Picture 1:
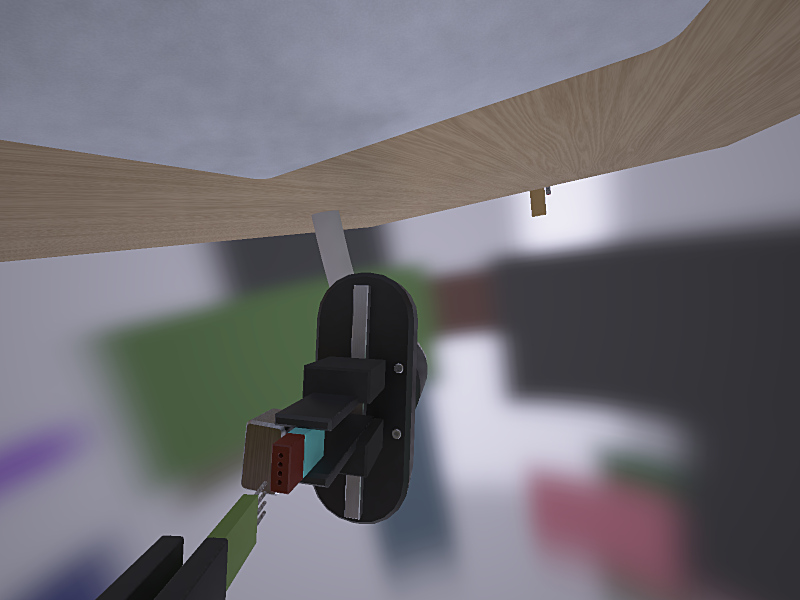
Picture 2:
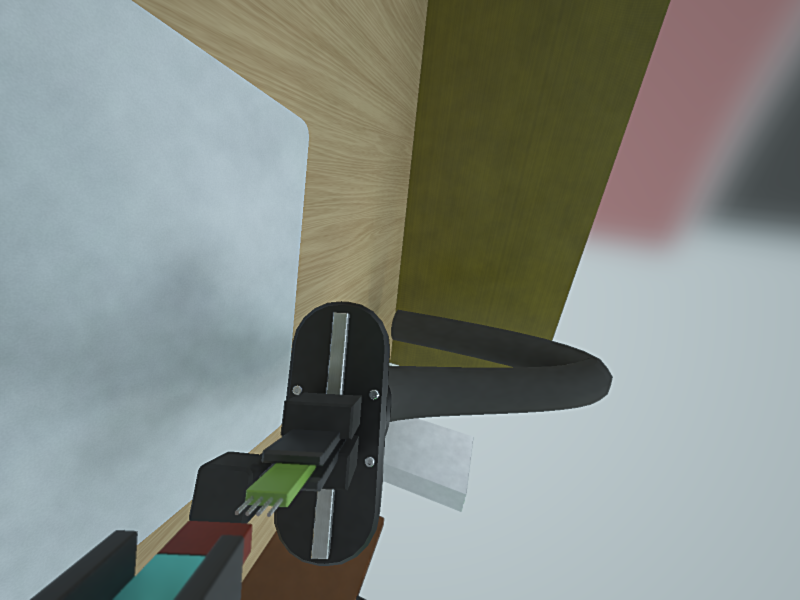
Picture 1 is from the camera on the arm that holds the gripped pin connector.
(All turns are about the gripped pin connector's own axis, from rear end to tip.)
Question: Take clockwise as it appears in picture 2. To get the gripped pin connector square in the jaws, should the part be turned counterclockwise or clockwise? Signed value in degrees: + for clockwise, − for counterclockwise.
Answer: 0
